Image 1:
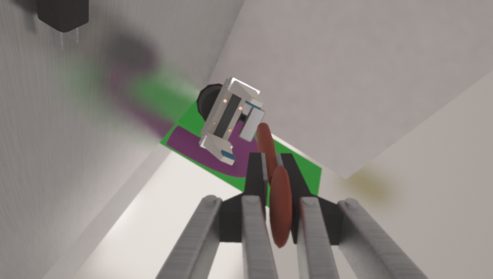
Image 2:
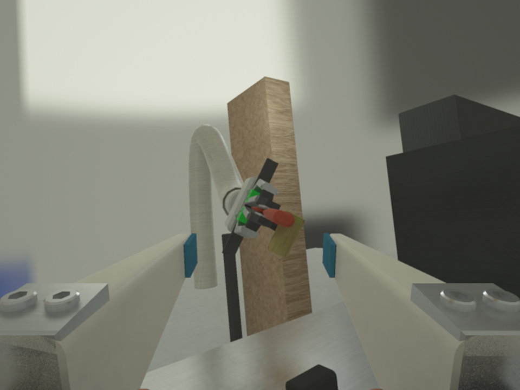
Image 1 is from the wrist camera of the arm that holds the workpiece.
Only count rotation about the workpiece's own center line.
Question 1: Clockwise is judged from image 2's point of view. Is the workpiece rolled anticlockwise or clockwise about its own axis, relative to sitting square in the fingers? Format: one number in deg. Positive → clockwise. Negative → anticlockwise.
-6

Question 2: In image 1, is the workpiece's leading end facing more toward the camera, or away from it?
Away

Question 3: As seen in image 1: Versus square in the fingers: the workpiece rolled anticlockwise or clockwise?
Clockwise

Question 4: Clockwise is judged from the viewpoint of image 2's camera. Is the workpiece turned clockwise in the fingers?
No
